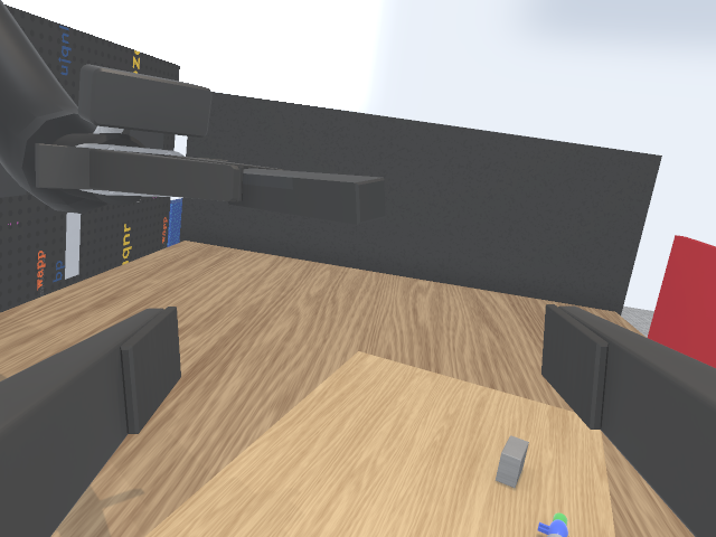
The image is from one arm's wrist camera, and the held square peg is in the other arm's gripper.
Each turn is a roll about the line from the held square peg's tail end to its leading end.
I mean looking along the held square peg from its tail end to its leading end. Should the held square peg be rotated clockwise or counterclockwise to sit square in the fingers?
Counterclockwise
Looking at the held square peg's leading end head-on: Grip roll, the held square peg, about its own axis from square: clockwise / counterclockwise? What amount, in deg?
Counterclockwise, 10°
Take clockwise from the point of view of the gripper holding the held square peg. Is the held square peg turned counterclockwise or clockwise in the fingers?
Clockwise
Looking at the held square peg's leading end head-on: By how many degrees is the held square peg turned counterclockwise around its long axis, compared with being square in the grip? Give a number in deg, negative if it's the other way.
10
